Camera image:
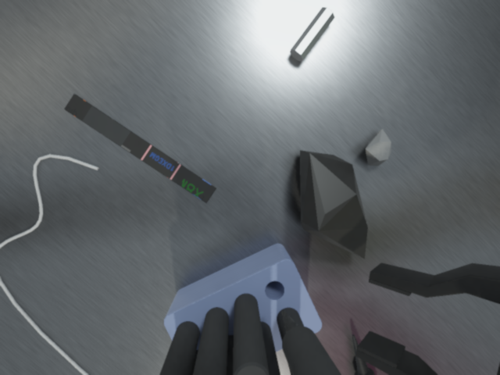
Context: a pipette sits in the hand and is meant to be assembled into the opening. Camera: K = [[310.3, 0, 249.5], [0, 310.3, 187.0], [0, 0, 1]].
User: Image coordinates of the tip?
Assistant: (283, 311)
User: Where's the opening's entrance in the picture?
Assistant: (274, 290)
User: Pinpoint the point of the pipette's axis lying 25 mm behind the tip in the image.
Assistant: (294, 332)
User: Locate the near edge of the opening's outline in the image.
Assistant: (271, 281)
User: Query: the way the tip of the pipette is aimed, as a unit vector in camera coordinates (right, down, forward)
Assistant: [-0.11, -0.01, 0.99]
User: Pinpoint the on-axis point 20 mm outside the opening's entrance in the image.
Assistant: (278, 303)
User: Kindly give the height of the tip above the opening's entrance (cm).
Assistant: 3.9 cm
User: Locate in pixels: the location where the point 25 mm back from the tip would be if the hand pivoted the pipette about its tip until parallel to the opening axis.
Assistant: (291, 335)
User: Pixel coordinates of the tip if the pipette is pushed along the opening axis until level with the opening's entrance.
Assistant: (274, 285)
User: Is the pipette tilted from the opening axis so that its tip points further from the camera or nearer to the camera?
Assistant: further
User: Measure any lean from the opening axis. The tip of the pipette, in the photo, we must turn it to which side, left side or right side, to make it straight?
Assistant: right
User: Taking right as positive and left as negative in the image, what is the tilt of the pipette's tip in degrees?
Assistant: -4°
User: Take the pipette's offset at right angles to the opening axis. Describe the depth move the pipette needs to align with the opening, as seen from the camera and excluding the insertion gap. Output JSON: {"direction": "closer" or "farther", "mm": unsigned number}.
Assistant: {"direction": "farther", "mm": 3}
